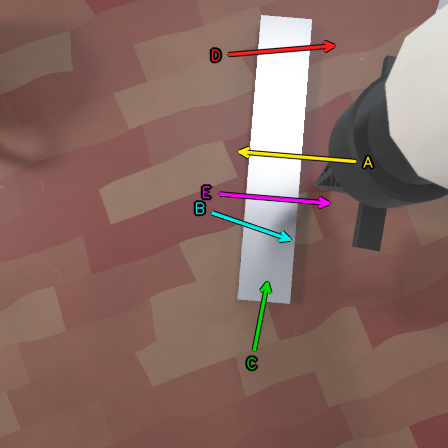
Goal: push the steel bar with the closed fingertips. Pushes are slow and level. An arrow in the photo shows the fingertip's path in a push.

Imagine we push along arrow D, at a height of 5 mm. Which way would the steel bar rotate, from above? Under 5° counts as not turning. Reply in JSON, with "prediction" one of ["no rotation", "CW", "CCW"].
{"prediction": "CW"}
